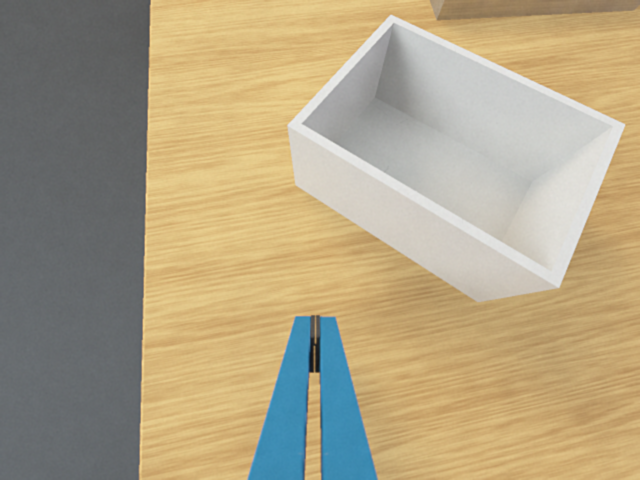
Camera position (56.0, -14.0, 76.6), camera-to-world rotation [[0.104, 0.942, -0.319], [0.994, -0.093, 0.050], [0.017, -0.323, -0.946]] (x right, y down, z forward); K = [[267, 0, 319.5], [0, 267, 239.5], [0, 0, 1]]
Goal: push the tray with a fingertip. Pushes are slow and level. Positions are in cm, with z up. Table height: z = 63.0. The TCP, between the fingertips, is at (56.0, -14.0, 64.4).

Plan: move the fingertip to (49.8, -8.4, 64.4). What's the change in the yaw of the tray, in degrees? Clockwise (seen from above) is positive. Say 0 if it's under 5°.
0

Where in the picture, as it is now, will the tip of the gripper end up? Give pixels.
(409, 192)

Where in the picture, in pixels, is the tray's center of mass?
(430, 166)

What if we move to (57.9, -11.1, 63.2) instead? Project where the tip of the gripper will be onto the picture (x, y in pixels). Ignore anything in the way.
(382, 366)
